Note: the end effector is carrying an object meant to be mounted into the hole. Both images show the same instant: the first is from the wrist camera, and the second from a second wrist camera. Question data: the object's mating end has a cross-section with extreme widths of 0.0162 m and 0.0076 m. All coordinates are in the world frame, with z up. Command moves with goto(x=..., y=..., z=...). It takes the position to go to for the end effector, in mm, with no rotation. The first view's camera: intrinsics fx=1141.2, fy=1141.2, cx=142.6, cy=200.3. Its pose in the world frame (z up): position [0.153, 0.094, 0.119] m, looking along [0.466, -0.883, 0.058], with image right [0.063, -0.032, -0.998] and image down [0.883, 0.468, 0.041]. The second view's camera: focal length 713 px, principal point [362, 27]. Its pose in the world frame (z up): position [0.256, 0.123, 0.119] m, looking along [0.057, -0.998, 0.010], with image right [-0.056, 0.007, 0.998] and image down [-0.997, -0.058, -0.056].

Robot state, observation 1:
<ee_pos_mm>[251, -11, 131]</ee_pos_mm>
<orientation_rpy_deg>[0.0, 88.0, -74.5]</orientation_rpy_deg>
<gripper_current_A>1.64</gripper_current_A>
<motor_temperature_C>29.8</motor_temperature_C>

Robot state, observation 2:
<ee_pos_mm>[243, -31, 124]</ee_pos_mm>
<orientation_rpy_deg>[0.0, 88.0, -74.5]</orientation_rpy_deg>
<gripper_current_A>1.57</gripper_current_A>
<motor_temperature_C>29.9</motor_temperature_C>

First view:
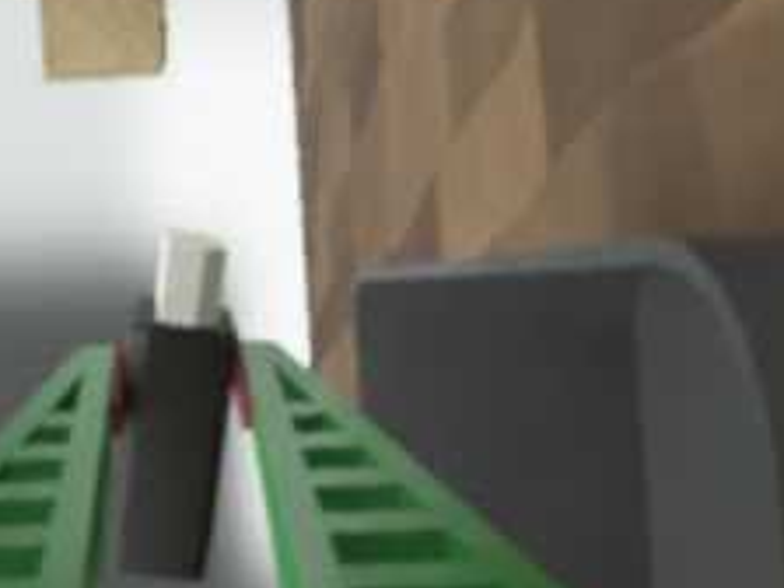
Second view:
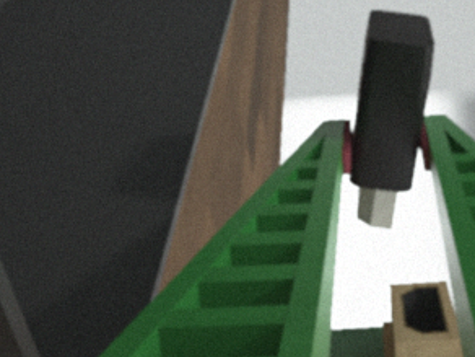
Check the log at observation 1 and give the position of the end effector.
[251, -11, 131]
